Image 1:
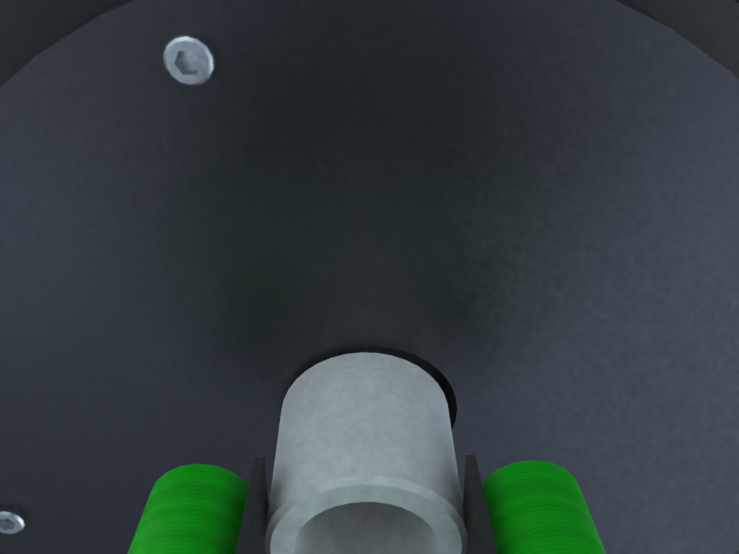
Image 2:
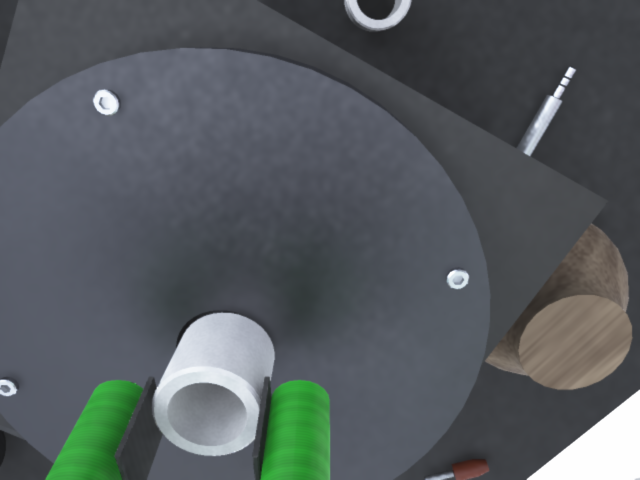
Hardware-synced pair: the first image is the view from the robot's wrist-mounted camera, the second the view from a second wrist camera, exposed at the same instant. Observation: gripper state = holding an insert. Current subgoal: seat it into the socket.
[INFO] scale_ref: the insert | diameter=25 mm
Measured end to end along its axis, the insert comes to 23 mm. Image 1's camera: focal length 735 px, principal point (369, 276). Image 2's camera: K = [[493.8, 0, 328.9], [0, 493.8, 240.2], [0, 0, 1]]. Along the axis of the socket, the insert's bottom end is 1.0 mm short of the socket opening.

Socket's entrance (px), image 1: (373, 413)
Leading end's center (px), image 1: (365, 418)
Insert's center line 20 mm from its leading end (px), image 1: (366, 528)
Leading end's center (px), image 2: (227, 353)
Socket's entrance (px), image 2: (223, 351)
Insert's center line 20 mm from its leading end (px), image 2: (210, 405)
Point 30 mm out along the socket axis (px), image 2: (195, 434)
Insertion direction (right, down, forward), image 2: [0.00, -0.37, 0.93]
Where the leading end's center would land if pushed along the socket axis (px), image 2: (228, 351)
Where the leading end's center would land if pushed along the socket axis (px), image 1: (365, 413)
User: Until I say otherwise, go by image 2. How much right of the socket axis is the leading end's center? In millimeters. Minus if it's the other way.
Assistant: 1.2
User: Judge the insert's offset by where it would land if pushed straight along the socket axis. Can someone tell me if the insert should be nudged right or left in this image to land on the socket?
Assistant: It should be nudged left.
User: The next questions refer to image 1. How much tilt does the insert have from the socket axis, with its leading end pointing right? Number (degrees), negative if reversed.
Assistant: 0
